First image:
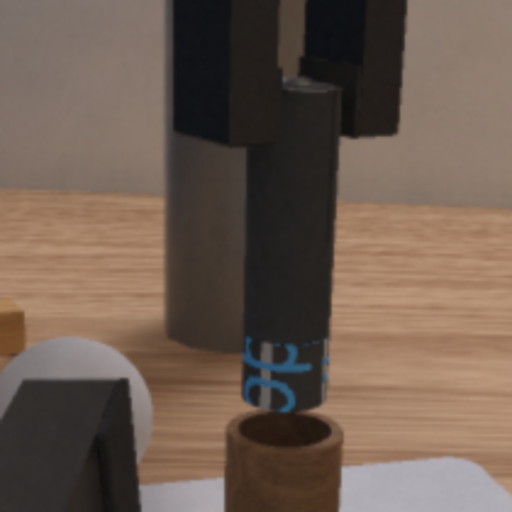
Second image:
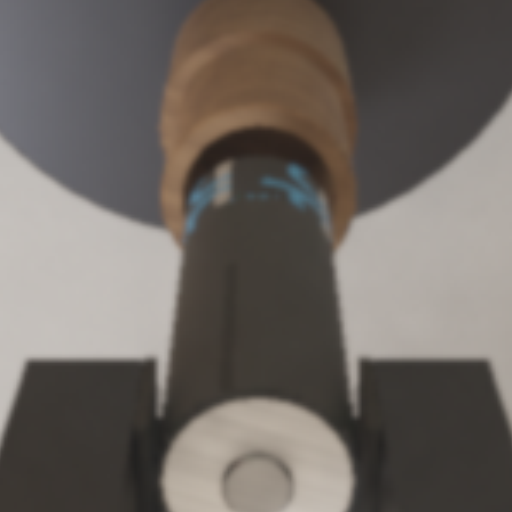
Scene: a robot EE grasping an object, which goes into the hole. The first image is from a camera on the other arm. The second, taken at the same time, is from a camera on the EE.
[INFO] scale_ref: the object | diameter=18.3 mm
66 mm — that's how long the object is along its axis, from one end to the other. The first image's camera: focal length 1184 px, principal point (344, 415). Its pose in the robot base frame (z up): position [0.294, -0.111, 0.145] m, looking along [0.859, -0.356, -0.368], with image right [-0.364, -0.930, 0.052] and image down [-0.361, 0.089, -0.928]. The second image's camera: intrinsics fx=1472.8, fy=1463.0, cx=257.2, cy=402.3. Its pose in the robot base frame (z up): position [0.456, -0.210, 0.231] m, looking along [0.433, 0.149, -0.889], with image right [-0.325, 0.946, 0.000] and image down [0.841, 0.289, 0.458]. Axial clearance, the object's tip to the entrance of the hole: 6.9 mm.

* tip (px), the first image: (284, 397)
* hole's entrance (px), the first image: (284, 428)
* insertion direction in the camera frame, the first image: [-0.05, 0.93, 0.37]
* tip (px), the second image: (257, 224)
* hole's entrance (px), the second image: (258, 200)
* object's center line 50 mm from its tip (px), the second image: (257, 404)
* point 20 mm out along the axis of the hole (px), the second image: (258, 256)
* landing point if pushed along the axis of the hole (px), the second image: (257, 206)
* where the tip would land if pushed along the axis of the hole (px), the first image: (283, 427)

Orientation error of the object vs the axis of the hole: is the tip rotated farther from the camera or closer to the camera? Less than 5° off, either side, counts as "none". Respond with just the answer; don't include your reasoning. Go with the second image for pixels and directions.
none

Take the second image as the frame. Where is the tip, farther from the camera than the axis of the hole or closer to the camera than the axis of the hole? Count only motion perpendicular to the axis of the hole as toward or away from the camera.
farther

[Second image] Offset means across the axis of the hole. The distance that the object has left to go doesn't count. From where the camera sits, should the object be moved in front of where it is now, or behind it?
in front

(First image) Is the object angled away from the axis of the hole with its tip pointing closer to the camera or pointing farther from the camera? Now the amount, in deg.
0.0°
